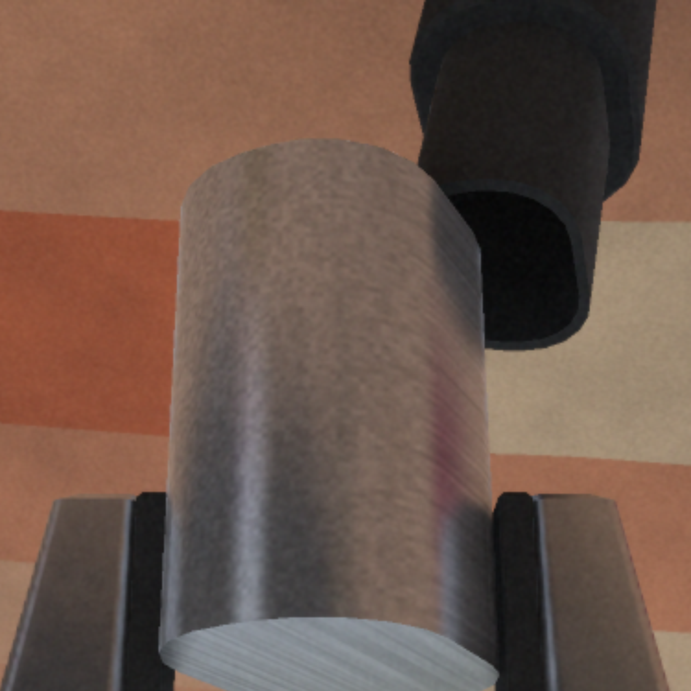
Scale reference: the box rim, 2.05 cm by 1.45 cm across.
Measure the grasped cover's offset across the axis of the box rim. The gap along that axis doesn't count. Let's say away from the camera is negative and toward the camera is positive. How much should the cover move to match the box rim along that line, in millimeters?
-4.0 mm

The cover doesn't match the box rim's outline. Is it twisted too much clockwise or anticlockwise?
anticlockwise

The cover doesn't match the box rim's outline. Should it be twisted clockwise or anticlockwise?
clockwise

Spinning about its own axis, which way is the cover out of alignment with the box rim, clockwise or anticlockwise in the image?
It's out anticlockwise.

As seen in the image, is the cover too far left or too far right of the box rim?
Too far left

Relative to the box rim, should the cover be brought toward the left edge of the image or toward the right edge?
It should be brought toward the right edge.

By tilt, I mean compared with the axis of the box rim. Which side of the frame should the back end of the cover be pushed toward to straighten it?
Left

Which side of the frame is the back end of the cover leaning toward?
Right

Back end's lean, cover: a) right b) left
a

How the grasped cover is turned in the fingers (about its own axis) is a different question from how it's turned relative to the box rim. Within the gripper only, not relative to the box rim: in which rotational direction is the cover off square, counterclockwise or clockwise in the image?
Counterclockwise

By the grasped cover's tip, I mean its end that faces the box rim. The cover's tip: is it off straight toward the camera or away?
Toward, by 10°.
